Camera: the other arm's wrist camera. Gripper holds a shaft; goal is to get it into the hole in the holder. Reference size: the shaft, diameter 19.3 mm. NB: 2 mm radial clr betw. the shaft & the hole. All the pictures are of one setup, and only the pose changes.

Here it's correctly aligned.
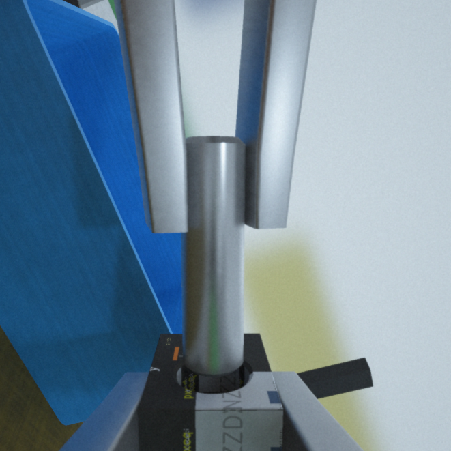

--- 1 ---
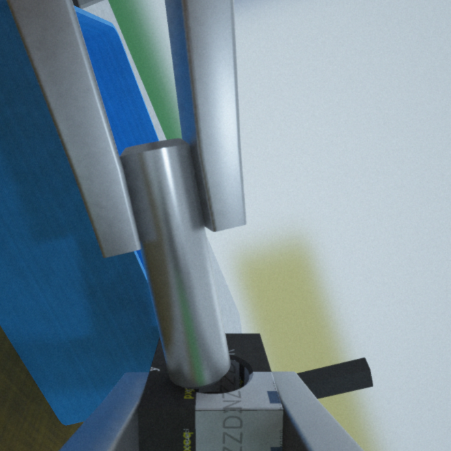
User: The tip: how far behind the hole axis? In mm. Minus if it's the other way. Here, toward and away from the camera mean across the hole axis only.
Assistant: -4
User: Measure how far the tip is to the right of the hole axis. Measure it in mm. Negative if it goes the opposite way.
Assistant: -4
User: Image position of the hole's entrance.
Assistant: (213, 371)

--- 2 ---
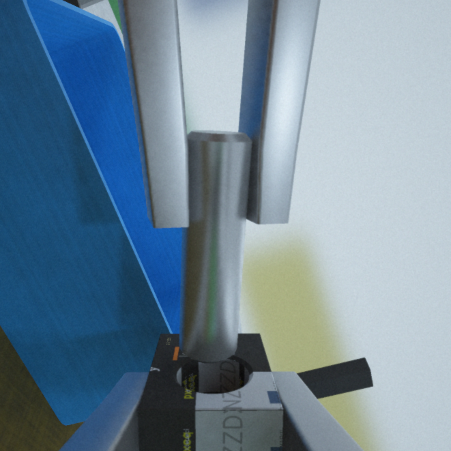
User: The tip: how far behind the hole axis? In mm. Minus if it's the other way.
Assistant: 6
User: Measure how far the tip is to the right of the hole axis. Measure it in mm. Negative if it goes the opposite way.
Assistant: -2
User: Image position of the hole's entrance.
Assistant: (213, 371)

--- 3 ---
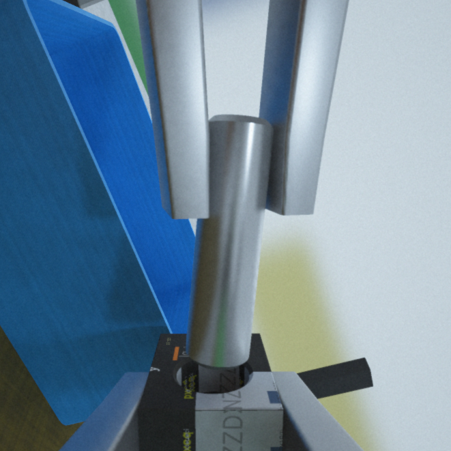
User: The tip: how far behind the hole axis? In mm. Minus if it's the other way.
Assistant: -5
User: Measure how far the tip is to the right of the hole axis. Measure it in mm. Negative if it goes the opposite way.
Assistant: 1
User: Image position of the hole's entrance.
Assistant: (213, 371)

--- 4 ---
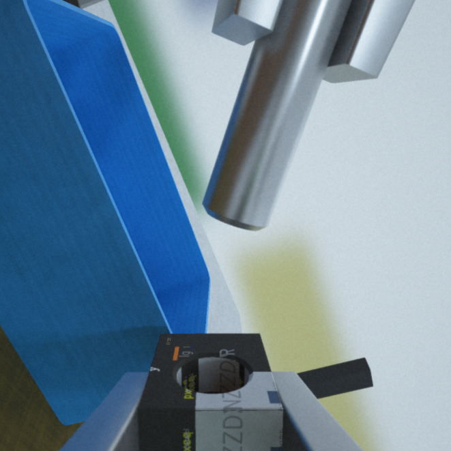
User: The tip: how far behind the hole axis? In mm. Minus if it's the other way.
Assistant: -9
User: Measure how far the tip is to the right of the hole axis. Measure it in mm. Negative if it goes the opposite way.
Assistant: 6
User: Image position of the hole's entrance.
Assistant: (213, 371)

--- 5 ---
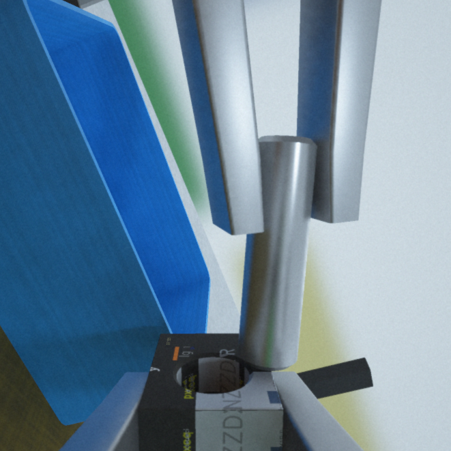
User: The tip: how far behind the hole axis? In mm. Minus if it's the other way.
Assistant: 4
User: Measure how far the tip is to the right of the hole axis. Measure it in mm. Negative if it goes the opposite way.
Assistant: 17
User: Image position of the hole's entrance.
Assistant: (213, 371)

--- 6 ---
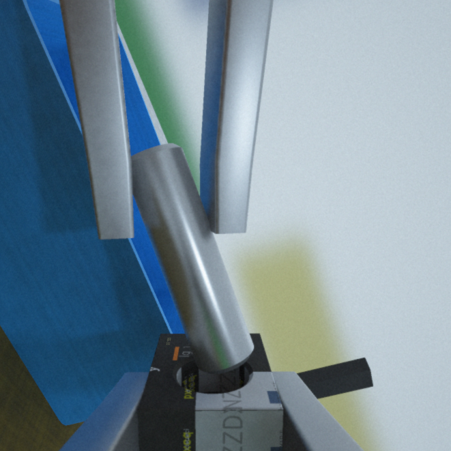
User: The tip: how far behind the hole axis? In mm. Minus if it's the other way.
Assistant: 1
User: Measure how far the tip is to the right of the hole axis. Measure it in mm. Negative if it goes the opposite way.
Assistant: 5
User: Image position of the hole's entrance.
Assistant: (213, 371)

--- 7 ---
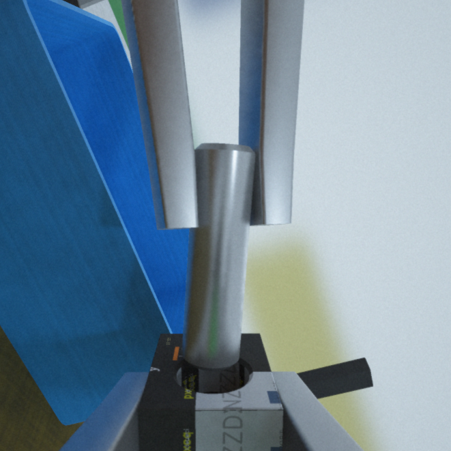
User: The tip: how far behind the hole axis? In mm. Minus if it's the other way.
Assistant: 6
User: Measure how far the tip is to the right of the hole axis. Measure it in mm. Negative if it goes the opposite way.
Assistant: -1
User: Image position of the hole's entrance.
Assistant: (213, 371)
